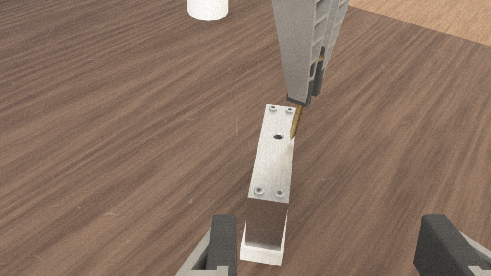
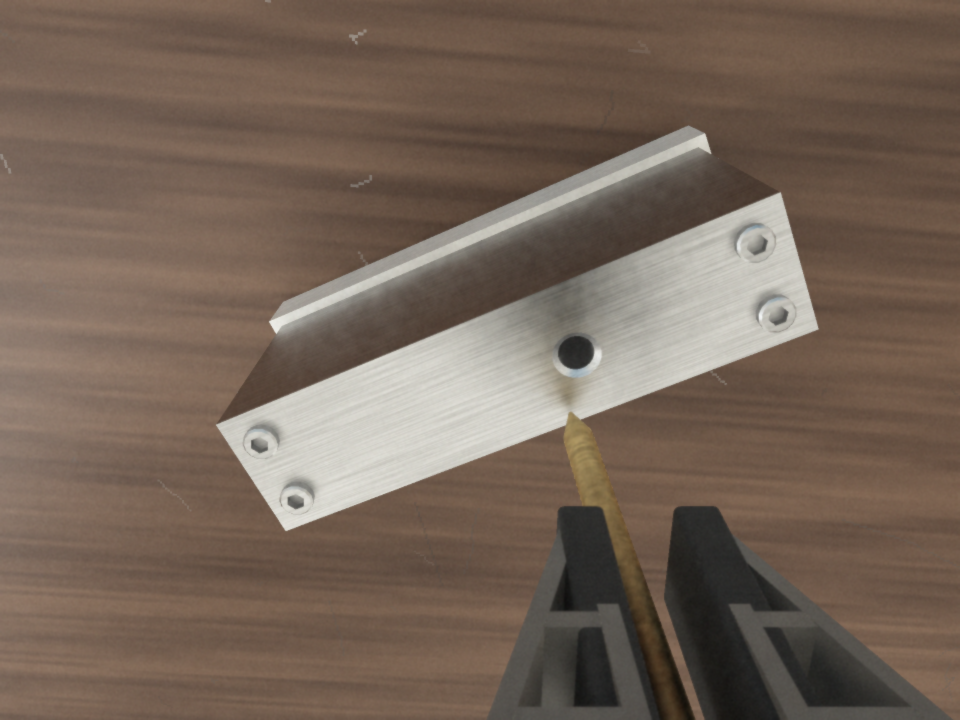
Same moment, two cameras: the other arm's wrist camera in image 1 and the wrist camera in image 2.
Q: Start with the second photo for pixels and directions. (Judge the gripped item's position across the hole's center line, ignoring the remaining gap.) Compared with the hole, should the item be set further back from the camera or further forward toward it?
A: Further forward
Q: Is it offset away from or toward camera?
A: Away
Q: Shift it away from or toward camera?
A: Toward
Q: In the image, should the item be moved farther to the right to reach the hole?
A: Yes
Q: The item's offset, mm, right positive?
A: -3.3 mm
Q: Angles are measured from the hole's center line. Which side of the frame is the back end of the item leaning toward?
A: Right
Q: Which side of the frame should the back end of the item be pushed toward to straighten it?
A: Left
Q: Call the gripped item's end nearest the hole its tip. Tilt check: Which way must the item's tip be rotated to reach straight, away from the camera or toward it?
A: The tip must be rotated 5° away from the camera.
